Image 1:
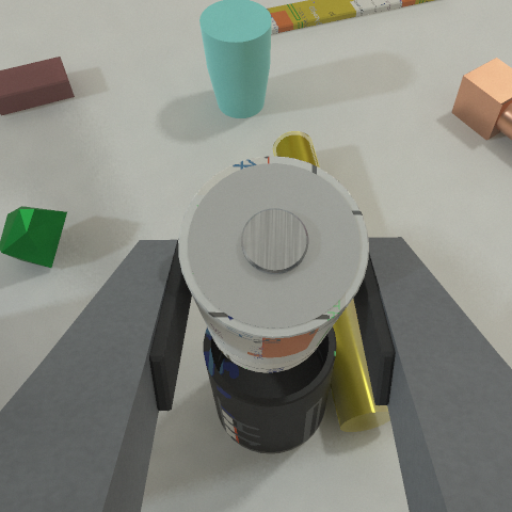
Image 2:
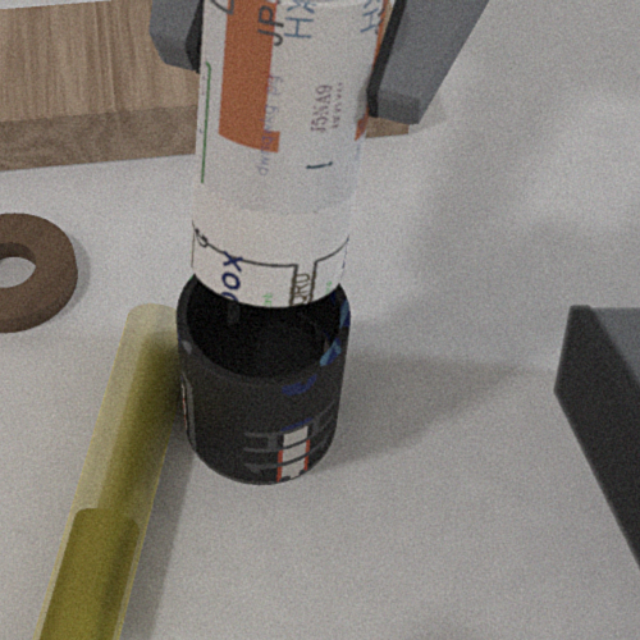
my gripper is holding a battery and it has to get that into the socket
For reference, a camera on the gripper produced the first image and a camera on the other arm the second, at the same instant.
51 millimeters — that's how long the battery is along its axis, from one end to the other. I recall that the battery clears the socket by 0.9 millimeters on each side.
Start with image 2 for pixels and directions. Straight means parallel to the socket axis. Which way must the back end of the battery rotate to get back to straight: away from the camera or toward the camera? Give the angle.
Toward the camera, 18°
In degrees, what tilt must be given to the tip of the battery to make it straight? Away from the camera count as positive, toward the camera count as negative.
+18°
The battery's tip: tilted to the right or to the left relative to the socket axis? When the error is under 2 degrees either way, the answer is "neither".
left
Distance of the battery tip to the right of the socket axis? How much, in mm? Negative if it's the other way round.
0.3
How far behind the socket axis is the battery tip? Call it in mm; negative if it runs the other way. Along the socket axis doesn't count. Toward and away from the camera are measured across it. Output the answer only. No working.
-0.1
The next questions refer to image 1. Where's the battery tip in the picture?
(268, 311)
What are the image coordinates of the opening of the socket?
(270, 341)
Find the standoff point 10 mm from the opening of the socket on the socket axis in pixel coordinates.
(269, 321)
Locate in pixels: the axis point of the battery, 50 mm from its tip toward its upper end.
(274, 242)
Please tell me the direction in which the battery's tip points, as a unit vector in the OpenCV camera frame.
[-0.07, 0.28, 0.96]
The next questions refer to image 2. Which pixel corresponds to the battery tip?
(266, 262)
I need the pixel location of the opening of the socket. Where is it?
(263, 312)
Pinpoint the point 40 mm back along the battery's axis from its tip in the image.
(291, 36)
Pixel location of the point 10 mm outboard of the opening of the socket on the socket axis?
(264, 278)
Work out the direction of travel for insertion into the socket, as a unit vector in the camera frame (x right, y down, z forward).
[0.00, 0.56, 0.83]
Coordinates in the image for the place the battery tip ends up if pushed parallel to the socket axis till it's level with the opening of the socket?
(264, 313)
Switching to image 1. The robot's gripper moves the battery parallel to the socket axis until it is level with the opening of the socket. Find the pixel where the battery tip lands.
(268, 341)
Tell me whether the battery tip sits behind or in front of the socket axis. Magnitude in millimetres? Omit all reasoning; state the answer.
0.0 mm
